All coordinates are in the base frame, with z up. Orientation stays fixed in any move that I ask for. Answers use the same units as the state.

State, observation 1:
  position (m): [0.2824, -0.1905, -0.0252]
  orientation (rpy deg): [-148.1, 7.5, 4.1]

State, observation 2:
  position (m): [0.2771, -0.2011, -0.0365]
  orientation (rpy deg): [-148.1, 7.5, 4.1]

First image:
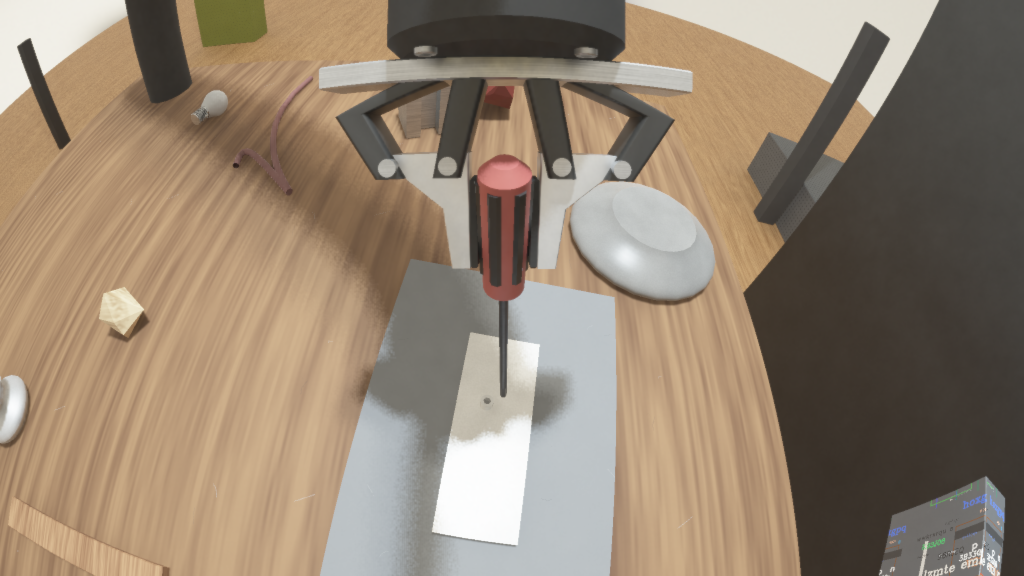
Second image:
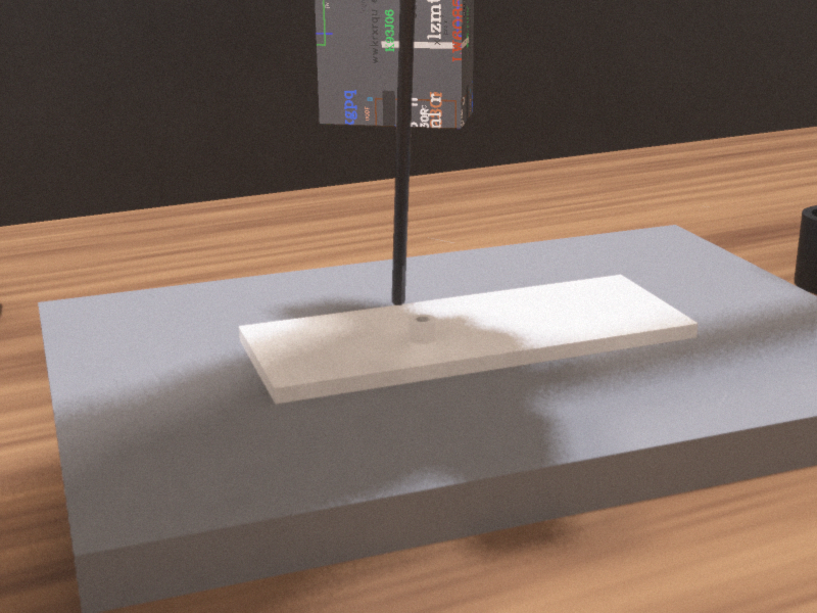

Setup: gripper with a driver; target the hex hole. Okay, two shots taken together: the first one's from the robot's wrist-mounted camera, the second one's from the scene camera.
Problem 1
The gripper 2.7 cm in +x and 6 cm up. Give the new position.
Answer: [0.3041, -0.2011, 0.0235]
